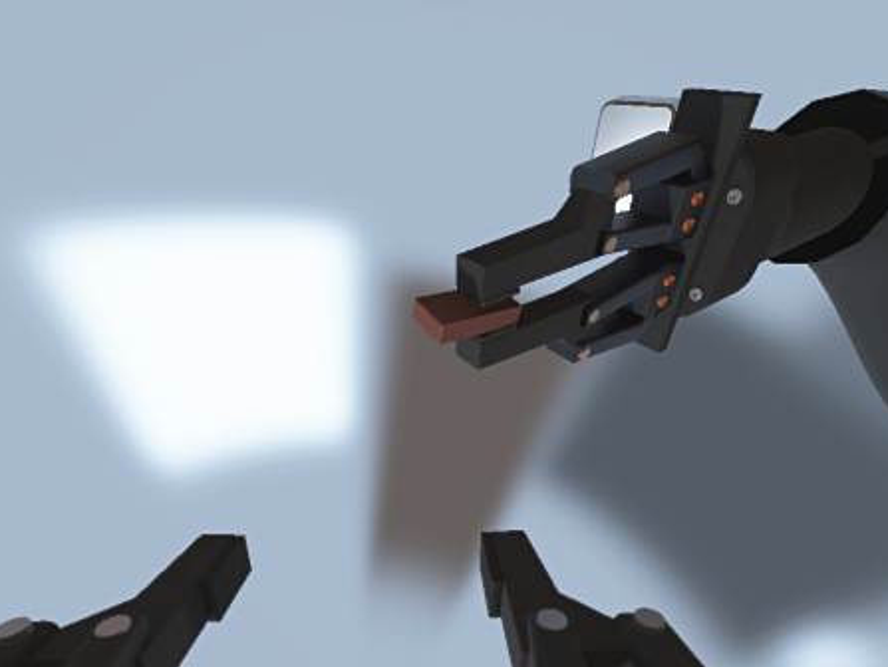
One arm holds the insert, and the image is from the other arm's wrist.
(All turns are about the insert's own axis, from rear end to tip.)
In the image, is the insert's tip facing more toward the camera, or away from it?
Toward
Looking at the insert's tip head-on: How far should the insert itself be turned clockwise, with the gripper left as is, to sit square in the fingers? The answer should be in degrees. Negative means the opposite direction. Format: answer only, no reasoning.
-12
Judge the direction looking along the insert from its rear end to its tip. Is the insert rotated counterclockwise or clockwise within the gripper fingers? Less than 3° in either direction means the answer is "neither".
Counterclockwise
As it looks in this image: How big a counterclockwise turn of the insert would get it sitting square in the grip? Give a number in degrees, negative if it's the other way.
12
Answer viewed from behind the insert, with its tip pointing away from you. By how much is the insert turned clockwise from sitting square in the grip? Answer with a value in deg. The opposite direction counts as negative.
-12
